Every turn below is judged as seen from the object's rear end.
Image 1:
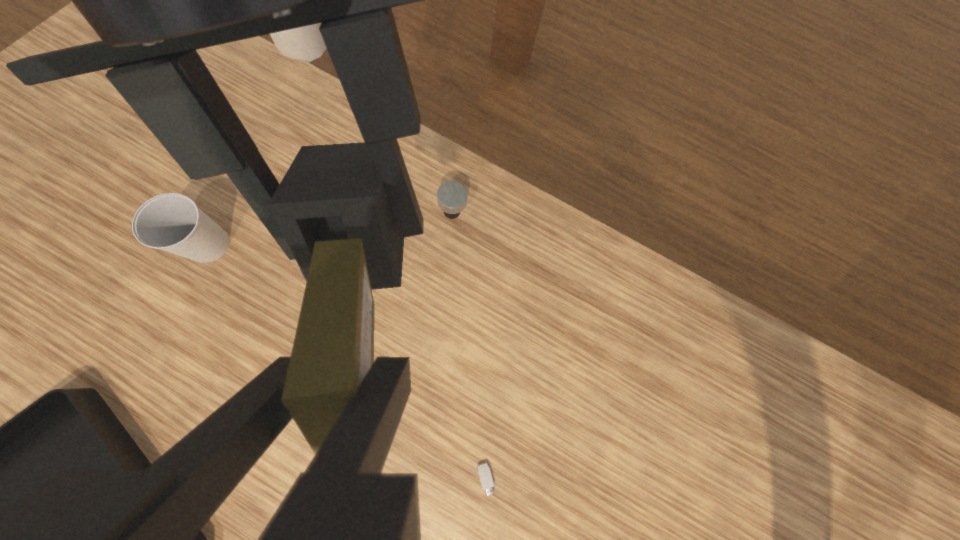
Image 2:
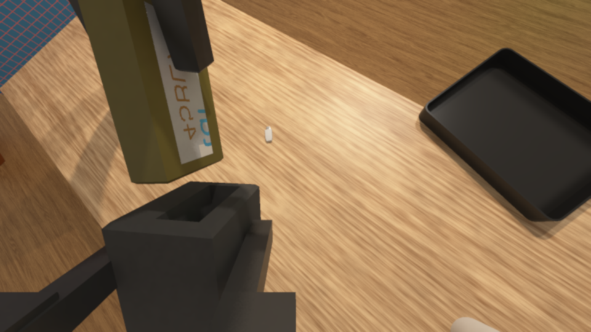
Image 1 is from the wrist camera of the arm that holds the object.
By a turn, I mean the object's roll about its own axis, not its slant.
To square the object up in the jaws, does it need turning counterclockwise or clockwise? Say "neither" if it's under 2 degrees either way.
counterclockwise
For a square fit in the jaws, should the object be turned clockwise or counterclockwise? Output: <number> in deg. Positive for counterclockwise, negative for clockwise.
+4.7
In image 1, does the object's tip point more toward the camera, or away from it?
away
